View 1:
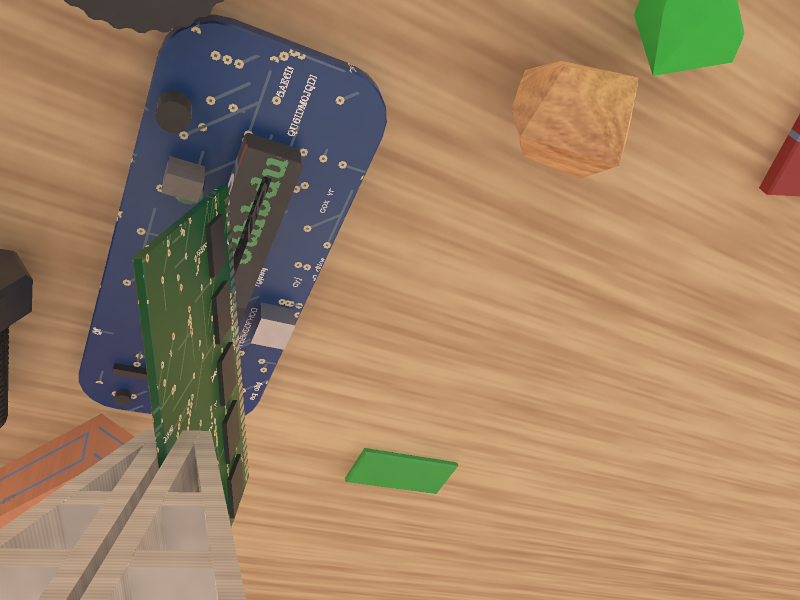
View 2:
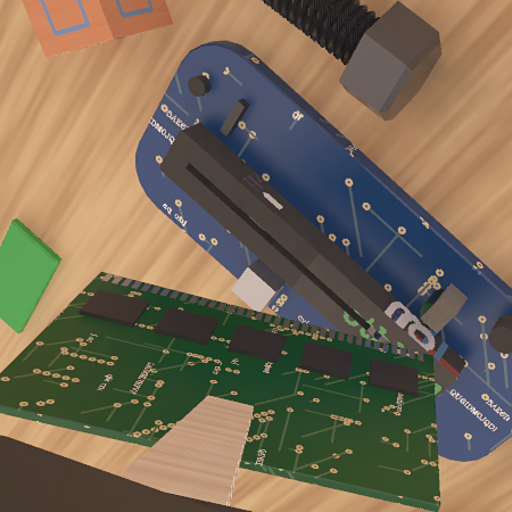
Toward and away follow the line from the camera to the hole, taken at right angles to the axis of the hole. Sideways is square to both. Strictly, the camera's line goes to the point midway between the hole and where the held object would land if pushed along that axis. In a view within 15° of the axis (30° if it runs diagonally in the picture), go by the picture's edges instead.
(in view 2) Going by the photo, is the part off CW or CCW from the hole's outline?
It's off 22° CCW.
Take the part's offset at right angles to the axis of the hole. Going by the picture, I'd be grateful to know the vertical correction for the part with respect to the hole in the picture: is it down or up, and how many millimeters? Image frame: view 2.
Up, 2.0 mm
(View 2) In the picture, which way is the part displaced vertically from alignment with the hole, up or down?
Down
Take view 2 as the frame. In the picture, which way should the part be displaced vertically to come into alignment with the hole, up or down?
Up
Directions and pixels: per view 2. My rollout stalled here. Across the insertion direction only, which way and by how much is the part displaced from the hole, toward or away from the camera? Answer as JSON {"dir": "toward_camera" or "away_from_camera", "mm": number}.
{"dir": "away_from_camera", "mm": 3.1}
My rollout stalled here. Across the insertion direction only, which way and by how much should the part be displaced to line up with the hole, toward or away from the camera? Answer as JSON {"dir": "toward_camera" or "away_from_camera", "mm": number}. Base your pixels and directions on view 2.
{"dir": "toward_camera", "mm": 3.1}
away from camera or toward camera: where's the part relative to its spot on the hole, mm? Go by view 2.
away from camera, 3.1 mm
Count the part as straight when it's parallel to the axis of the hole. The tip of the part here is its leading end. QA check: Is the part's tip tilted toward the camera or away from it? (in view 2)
The tip is tilted 19° away from the camera.
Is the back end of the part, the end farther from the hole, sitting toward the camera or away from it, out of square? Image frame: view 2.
Toward the camera
